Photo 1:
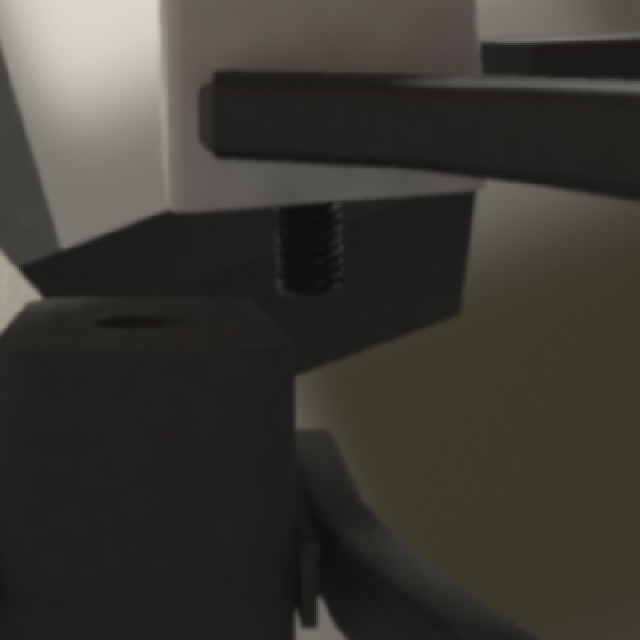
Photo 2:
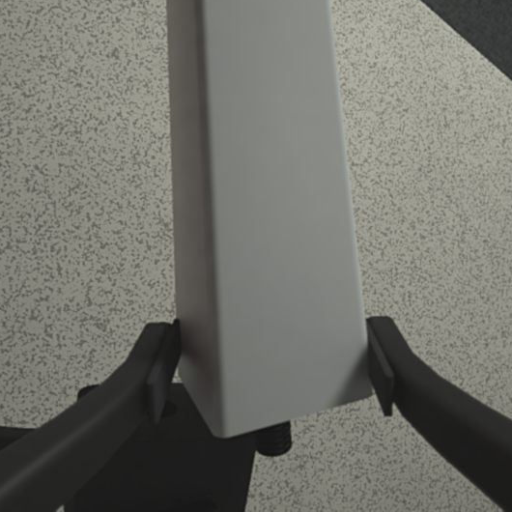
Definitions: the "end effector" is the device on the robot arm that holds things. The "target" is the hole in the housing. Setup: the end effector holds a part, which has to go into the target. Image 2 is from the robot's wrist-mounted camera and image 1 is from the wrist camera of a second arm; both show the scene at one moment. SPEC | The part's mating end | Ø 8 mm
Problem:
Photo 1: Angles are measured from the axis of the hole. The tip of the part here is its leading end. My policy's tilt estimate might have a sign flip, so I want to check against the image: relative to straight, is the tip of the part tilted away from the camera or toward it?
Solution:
The tip is tilted away from the camera.
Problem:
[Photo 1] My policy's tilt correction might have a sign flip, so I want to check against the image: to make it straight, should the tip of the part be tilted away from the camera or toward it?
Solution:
The tip should be tilted toward the camera.
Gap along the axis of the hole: 0.9 mm
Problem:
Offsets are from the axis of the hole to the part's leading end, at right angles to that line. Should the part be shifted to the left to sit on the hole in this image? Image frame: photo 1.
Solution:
Yes
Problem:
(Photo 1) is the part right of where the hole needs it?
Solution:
yes
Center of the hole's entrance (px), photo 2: (158, 407)
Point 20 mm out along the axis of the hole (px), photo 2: (171, 323)
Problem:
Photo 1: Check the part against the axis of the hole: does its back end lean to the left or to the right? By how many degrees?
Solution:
2.9° left
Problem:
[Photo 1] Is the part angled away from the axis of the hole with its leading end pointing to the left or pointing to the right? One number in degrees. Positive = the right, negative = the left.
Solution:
2.9
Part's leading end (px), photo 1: (310, 288)
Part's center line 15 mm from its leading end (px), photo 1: (305, 160)
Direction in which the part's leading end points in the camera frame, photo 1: [0.07, 0.96, 0.27]
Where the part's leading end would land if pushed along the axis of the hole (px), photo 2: (272, 451)
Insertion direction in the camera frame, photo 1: [0.01, 1.00, 0.05]
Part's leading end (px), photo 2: (273, 446)
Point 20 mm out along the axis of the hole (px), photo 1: (136, 111)
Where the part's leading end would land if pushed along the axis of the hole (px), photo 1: (310, 296)
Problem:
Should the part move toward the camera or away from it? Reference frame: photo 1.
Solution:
toward
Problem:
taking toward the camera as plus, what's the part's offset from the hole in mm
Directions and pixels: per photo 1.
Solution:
-21.5 mm
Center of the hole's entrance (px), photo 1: (138, 322)
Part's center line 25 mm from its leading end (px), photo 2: (265, 331)
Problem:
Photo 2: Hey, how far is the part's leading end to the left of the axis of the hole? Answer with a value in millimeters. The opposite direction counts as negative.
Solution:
-25.7
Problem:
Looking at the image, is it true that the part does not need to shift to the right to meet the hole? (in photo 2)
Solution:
Yes
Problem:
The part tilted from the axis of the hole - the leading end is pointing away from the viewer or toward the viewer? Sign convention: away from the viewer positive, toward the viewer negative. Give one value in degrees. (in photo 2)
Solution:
0.9
